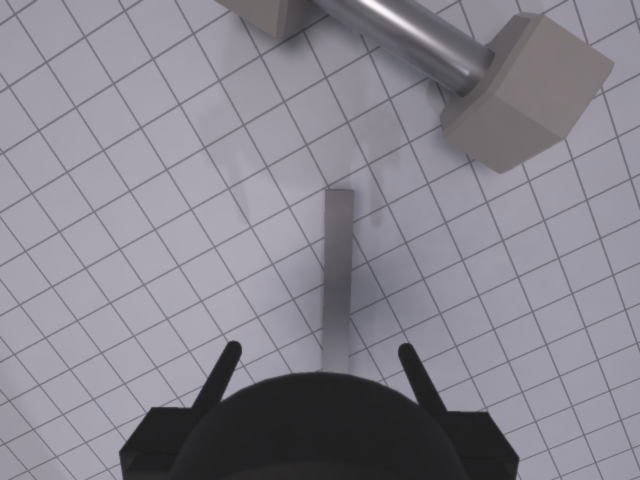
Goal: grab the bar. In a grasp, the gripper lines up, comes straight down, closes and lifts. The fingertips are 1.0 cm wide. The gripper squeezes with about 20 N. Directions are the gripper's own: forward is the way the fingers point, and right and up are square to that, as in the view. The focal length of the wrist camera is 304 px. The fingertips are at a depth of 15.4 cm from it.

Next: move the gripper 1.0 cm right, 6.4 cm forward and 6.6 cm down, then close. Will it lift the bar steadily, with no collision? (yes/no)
yes

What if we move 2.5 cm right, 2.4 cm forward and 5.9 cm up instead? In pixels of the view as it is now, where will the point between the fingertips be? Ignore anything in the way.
(366, 226)

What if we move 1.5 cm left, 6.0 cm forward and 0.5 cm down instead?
(299, 308)

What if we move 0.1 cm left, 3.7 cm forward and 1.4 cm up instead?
(318, 294)

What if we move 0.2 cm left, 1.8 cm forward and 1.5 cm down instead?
(315, 355)

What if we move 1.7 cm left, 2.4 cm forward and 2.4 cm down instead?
(291, 362)

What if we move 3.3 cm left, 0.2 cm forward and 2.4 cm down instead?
(256, 386)

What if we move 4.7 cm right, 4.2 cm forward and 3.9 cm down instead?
(390, 368)
